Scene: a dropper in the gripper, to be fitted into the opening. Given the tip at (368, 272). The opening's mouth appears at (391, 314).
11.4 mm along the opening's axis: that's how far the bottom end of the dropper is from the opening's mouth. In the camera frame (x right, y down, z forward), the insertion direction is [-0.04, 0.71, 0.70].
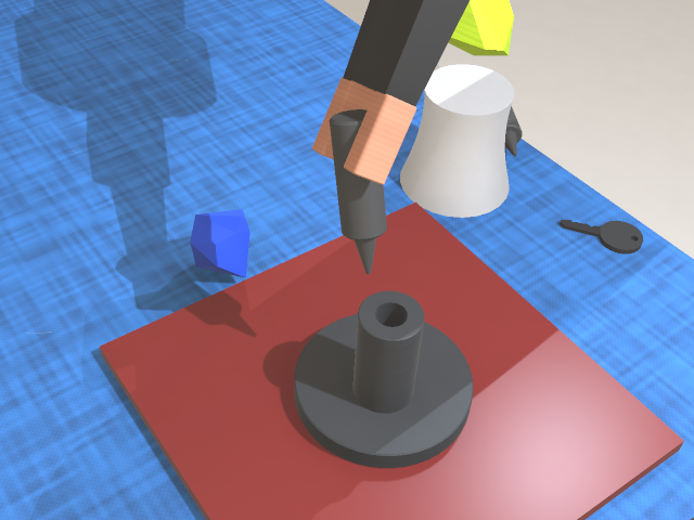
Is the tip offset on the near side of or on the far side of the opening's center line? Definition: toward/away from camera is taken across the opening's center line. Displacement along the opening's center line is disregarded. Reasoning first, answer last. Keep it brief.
Tip at (368, 272), opening at (391, 314)
Gap along the axis ≈ 11.4 mm
Pushed straight in, it lands at (367, 292)
Its miss has a component of 19.5 px to the far side
Scale that way ≈ 1.85 px/mm
Offset = 19.5 / 1.85 = 10.5 mm
So: Far side
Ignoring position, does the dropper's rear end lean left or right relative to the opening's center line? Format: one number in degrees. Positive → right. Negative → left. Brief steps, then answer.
Tip at (368, 272)
50 mm back along its center line: (356, 152)
If it were straight, that would be at (376, 174)
The difference has a component of 22.7 px left
At about 2.76 px/mm, that's 22.7 / 2.76 = 8.2 mm
Its rear end leans asin(8.2 / 50) = 9° that way, so its tip points right
So: -9
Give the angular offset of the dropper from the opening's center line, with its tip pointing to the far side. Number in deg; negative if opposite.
-19
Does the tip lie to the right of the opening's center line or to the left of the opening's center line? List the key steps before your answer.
Tip at (368, 272), opening at (391, 314)
Gap along the axis ≈ 11.4 mm
Pushed straight in, it lands at (367, 292)
Its miss has a component of 26.3 px left
Scale that way ≈ 2.51 px/mm
Offset = 26.3 / 2.51 = 10.5 mm
So: Left
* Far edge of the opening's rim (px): (392, 302)
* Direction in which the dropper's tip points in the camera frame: [0.10, 0.90, 0.42]
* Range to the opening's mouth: 34.4 cm
